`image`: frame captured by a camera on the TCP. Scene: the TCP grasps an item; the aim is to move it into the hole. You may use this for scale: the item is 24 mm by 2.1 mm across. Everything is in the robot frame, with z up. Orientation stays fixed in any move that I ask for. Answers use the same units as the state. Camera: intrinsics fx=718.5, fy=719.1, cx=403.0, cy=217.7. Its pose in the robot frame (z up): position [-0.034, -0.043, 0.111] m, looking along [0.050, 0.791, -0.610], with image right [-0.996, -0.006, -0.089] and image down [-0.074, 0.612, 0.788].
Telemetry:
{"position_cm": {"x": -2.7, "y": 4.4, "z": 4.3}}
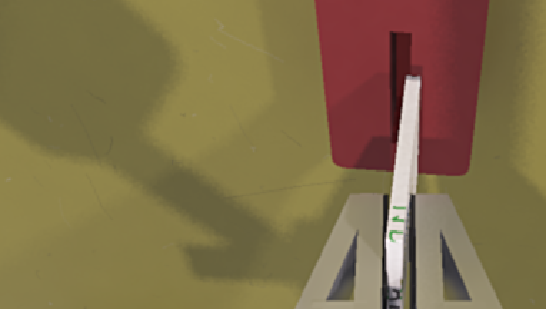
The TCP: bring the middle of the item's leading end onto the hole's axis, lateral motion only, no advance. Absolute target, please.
{"x": -2.4, "y": 4.2, "z": 4.3}
